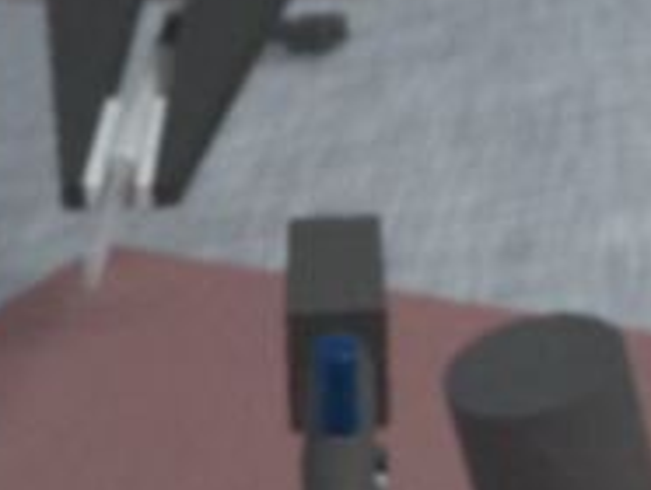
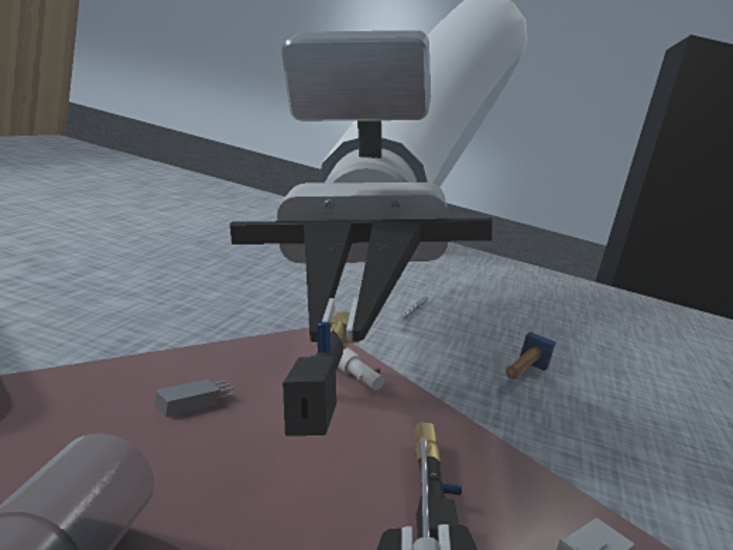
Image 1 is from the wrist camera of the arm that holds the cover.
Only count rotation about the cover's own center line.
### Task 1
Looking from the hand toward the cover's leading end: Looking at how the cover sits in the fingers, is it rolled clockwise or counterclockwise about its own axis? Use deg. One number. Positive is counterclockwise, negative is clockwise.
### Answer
0
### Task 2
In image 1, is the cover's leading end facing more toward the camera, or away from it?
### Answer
away
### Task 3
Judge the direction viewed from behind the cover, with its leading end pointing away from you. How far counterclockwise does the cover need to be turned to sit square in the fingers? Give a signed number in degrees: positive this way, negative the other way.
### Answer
0
